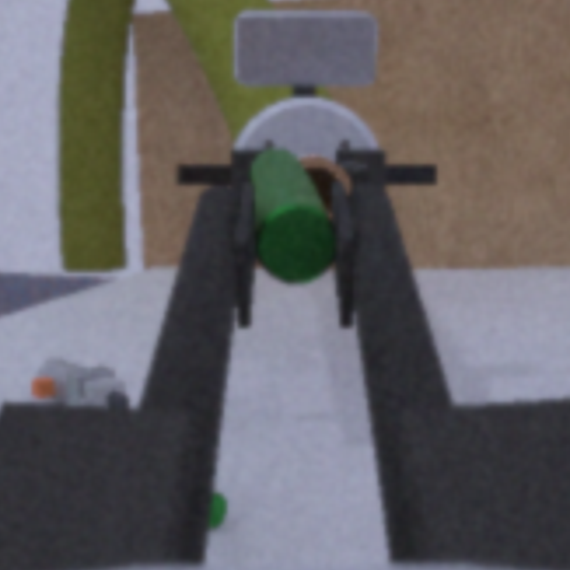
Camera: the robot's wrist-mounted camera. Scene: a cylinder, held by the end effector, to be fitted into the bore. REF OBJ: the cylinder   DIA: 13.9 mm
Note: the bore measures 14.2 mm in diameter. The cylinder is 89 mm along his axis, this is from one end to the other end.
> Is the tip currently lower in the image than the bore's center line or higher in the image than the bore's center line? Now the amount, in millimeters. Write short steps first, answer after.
Tip at (277, 173), bore at (316, 193)
Gap along the axis ≈ 13.8 mm
Pushed straight in, it lands at (277, 171)
Its miss has a component of 21.6 px up in the image
Scale that way ≈ 3.56 px/mm
Offset = 21.6 / 3.56 = 6.1 mm
So: 6.1 mm higher
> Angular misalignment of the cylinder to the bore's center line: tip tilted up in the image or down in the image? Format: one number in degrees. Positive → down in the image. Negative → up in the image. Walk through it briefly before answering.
Tip at (277, 173)
50 mm back along its center line: (285, 205)
If it were straight, that would be at (273, 184)
The difference has a component of 21.3 px down in the image
At about 4.78 px/mm, that's 21.3 / 4.78 = 4.5 mm
Its tail end leans asin(4.5 / 50) = 5° that way, so its tip points up in the image
So: -5
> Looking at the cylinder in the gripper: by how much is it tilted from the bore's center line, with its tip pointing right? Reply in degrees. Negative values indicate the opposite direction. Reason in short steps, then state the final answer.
Tip at (277, 173)
50 mm back along its center line: (285, 205)
If it were straight, that would be at (273, 184)
The difference has a component of 12.5 px right
At about 4.8 px/mm, that's 12.5 / 4.8 = 2.6 mm
Its tail end leans asin(2.6 / 50) = 3° that way, so its tip points left
So: -3
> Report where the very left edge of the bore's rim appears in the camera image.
(291, 193)
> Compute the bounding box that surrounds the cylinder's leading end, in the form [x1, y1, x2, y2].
[253, 150, 300, 196]
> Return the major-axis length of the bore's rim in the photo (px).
50
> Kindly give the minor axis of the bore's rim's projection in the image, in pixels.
50
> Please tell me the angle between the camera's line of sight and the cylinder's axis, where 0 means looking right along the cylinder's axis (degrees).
8
